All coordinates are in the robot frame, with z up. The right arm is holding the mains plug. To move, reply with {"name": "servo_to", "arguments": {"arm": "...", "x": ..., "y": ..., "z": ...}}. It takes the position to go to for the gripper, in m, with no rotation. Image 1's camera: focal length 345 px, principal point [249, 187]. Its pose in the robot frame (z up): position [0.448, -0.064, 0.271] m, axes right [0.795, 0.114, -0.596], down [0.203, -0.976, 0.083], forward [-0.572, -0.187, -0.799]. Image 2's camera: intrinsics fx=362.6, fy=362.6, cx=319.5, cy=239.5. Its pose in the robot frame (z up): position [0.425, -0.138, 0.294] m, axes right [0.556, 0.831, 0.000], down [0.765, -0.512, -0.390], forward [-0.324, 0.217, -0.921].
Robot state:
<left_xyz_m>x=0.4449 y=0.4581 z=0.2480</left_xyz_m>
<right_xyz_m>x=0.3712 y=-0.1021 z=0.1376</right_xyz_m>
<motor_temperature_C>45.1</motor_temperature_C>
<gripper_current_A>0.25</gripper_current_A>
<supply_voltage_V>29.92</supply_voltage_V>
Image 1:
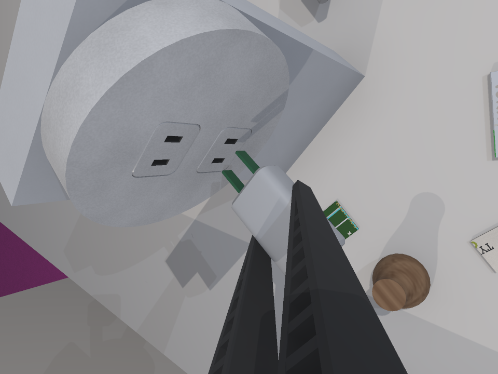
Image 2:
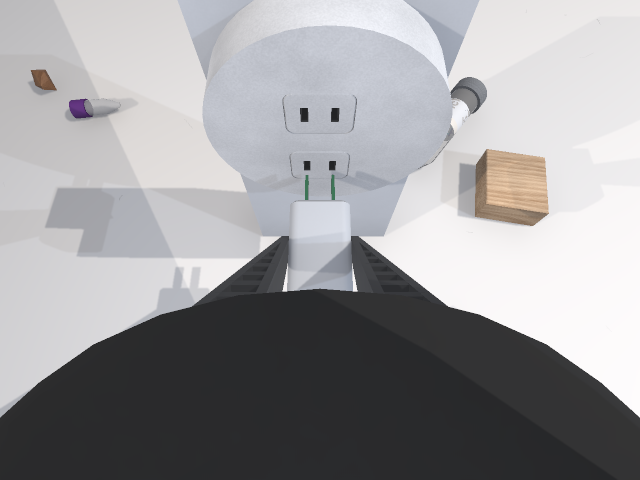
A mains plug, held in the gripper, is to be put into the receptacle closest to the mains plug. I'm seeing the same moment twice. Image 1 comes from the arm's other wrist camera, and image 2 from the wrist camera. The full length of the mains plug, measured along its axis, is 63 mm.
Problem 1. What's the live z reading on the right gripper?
0.1376

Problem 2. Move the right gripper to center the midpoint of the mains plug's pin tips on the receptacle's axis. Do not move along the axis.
{"name": "servo_to", "arguments": {"arm": "right", "x": 0.3712, "y": -0.1022, "z": 0.1371}}

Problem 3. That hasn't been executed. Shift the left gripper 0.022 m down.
{"name": "servo_to", "arguments": {"arm": "left", "x": 0.4449, "y": 0.4581, "z": 0.2260}}
